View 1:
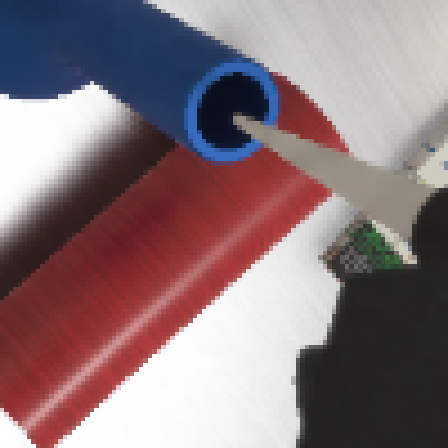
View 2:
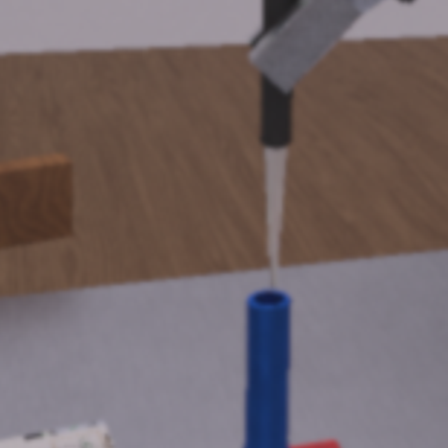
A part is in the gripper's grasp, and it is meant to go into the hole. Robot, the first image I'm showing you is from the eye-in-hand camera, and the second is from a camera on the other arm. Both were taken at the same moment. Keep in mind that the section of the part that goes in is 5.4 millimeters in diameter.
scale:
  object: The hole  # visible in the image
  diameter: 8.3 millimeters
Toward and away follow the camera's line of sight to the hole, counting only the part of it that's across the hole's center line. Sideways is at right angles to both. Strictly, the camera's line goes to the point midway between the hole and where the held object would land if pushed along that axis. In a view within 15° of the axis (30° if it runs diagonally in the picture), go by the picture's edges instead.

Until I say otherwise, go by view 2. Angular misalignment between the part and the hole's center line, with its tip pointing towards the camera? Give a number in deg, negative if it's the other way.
-3
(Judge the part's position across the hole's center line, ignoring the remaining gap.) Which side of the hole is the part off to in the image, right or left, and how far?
Right, 1 mm
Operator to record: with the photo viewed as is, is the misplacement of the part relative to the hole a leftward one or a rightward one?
Rightward
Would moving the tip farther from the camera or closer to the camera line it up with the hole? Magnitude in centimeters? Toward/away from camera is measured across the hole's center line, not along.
0.1 cm farther
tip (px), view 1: (237, 119)
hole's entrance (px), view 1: (232, 111)
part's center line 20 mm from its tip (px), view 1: (334, 170)
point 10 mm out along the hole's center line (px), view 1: (278, 140)
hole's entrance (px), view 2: (269, 298)
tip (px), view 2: (273, 287)
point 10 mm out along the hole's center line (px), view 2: (269, 261)
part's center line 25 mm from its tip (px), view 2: (274, 194)
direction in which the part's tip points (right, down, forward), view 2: [-0.04, 0.97, 0.25]
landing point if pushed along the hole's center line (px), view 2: (273, 299)
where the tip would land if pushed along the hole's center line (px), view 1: (222, 110)
